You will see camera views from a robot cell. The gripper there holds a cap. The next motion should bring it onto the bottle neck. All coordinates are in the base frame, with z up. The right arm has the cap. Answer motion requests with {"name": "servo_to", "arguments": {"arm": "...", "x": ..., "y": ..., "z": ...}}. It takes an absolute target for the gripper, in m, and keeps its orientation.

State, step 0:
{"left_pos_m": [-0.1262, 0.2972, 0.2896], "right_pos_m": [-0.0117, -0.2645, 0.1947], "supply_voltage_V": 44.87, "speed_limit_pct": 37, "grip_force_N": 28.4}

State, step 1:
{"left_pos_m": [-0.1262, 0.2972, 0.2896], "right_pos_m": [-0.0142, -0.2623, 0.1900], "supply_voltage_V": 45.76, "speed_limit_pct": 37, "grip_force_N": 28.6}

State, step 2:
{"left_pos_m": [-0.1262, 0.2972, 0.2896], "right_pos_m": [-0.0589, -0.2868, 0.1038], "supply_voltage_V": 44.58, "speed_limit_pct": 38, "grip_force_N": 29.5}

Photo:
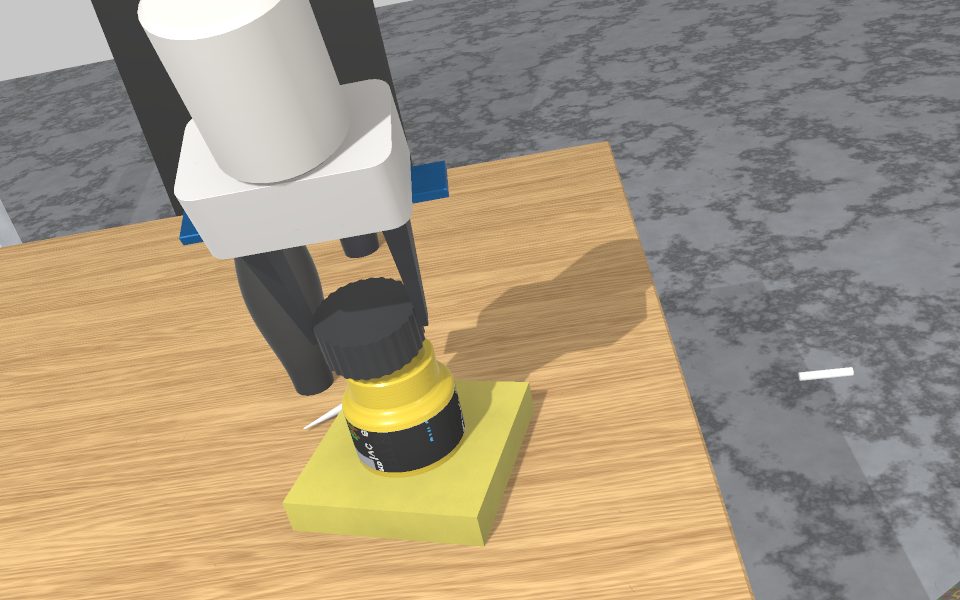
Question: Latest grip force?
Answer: 29.5 N
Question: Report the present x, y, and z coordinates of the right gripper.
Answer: [-0.0589, -0.2868, 0.1038]
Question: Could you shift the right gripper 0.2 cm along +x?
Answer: {"name": "servo_to", "arguments": {"arm": "right", "x": -0.0569, "y": -0.2868, "z": 0.1038}}
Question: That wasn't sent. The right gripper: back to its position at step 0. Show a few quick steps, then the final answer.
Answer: Now at [-0.0589, -0.2868, 0.1038]
Move by [0.0472, 0.0223, 0.0909]
x: -0.0589 + 0.0472 = -0.0117
y: -0.2868 + 0.0223 = -0.2645
z: 0.1038 + 0.0909 = 0.1947
So: {"name": "servo_to", "arguments": {"arm": "right", "x": -0.0117, "y": -0.2645, "z": 0.1947}}
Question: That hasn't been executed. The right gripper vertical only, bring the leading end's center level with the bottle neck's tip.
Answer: {"name": "servo_to", "arguments": {"arm": "right", "x": -0.0589, "y": -0.2868, "z": 0.0930}}
